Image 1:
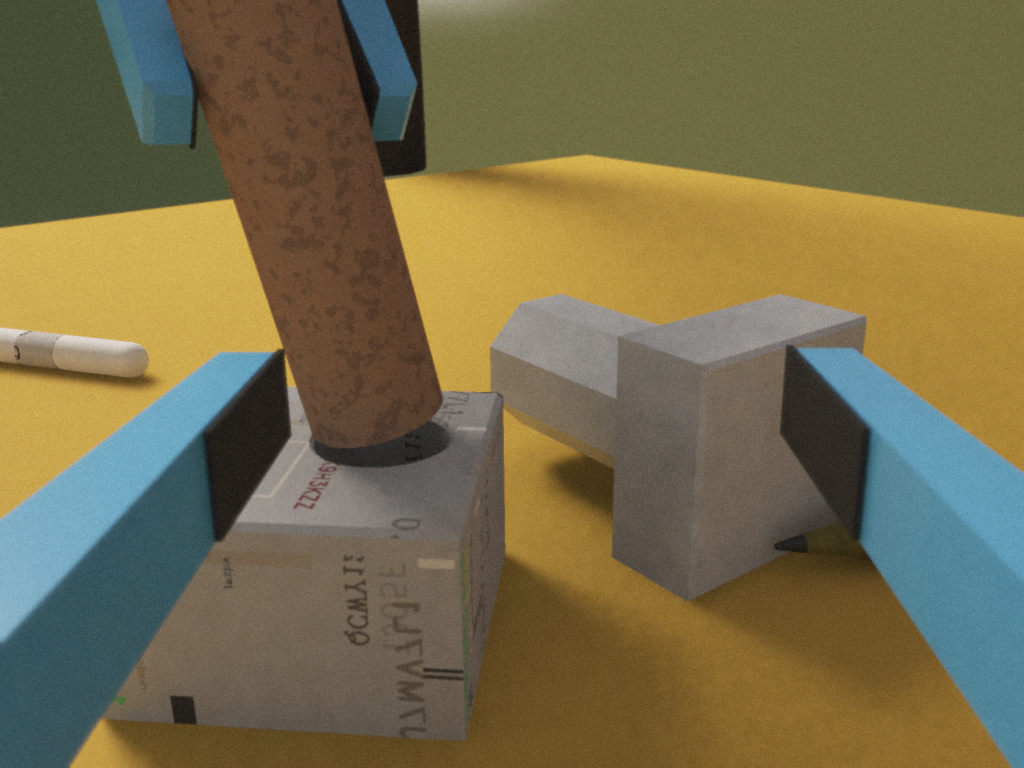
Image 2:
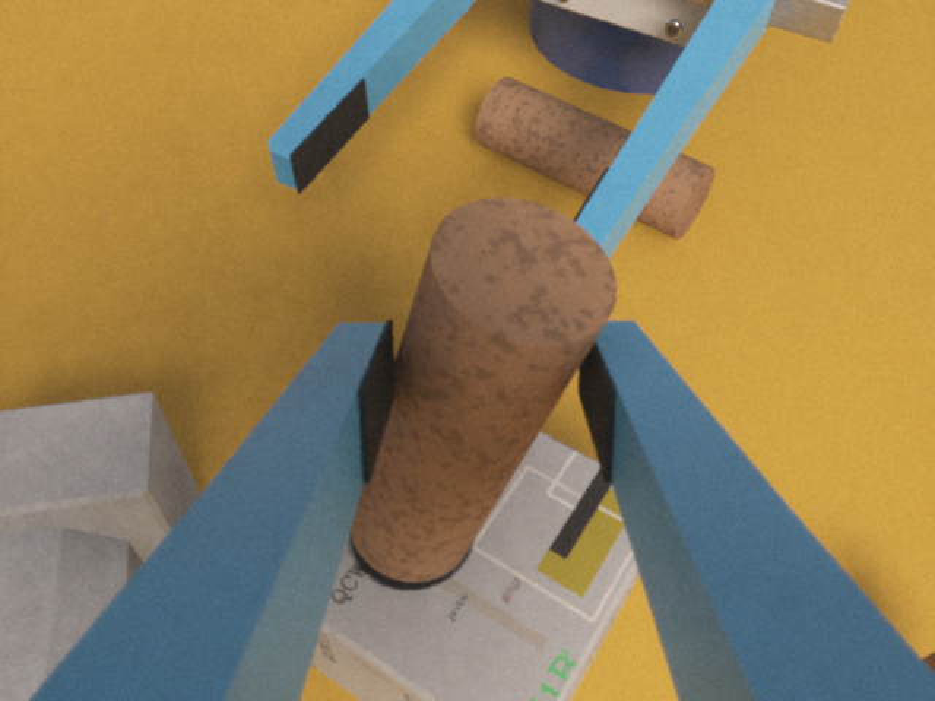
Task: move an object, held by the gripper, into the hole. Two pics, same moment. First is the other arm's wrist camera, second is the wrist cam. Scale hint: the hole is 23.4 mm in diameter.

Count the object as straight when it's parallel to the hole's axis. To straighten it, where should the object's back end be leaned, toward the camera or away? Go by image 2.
It should be leaned away from the camera.
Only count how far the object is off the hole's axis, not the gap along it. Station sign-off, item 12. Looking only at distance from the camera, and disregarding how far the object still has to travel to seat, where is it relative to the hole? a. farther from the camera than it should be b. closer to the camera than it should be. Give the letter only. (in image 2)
b
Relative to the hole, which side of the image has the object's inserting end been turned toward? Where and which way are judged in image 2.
Left
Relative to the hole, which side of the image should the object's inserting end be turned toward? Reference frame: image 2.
Right
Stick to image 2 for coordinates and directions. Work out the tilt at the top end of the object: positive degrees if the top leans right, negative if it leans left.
+12°
